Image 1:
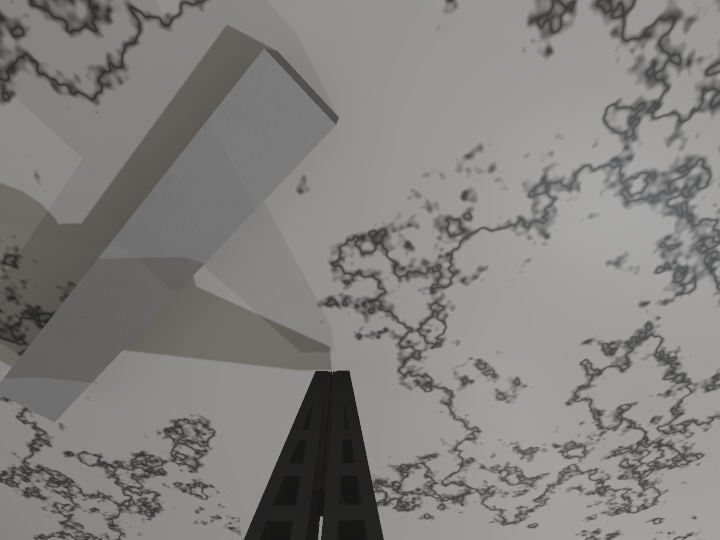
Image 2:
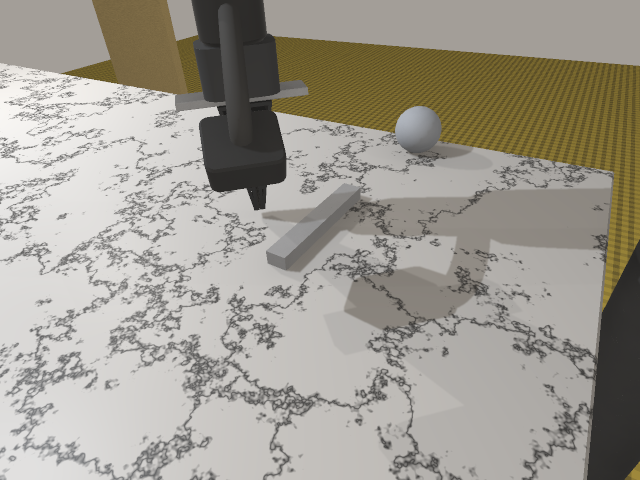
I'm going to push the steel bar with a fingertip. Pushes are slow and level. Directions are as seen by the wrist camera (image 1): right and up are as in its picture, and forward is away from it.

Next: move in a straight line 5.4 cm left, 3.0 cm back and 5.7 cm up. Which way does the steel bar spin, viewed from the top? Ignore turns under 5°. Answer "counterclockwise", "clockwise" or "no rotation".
counterclockwise

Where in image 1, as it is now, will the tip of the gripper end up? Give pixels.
[76, 162]
